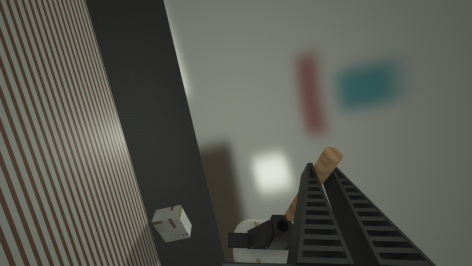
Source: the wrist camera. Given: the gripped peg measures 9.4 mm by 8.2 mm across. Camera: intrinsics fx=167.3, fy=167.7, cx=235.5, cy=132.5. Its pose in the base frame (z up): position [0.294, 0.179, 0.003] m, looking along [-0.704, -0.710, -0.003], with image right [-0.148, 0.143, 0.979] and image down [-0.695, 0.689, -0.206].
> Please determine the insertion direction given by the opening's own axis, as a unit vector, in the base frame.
[-0.99, 0.00, -0.17]
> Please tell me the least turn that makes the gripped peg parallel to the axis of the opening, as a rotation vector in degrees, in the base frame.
[0, 0, 0]
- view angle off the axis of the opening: 22.5°
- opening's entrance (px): (282, 225)
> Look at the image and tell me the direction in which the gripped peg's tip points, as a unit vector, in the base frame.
[-0.99, -0.01, -0.17]
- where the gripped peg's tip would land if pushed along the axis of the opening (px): (284, 225)
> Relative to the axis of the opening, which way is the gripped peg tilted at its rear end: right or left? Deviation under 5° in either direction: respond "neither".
neither
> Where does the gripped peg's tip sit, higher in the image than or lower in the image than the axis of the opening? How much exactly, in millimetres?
higher, 0.6 mm
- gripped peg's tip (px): (290, 215)
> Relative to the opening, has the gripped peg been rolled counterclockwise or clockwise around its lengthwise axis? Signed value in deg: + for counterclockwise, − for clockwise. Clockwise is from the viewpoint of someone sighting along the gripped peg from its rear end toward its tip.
14.5
